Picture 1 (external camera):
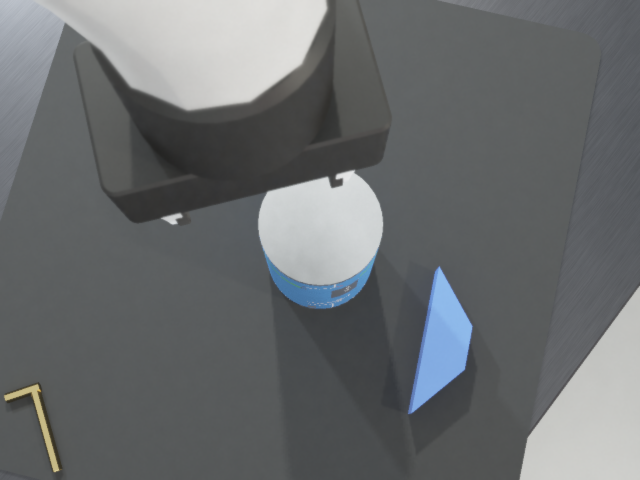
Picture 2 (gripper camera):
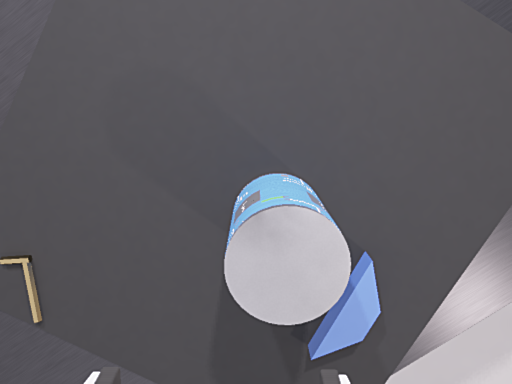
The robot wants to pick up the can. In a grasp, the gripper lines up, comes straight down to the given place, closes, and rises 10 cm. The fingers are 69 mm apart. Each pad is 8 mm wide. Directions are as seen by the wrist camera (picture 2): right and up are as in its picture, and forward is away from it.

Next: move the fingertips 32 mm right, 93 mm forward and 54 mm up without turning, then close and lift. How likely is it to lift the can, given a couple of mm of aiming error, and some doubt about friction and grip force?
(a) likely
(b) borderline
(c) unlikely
c

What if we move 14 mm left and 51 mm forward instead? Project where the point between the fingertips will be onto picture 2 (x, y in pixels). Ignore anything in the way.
(199, 331)
